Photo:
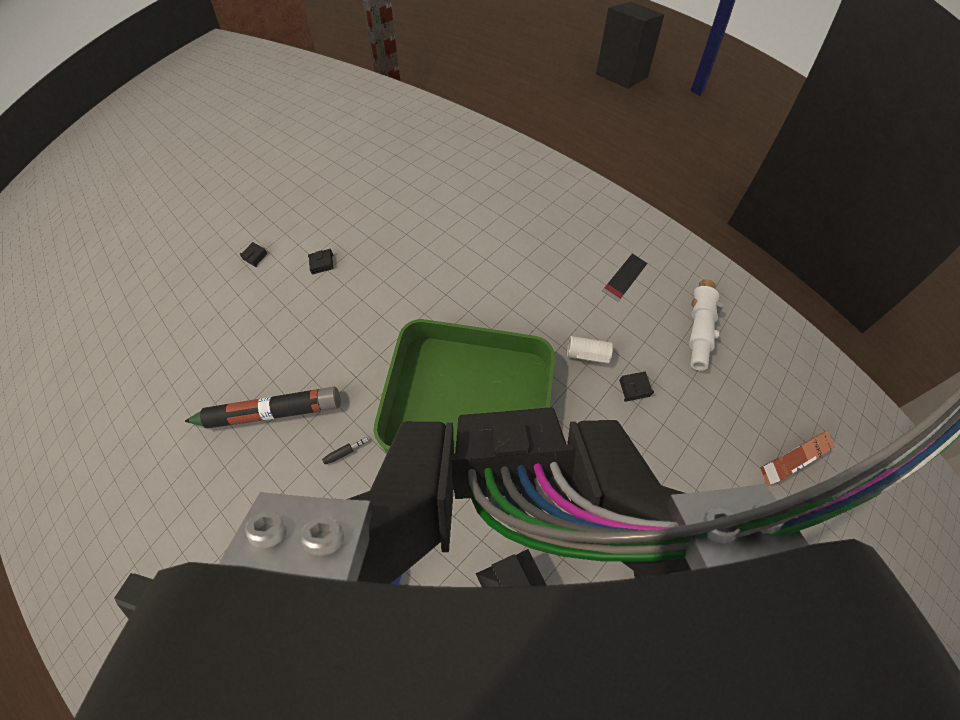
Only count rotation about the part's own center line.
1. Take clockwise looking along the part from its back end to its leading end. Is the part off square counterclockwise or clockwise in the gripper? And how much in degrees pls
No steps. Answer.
counterclockwise, 4.9 degrees
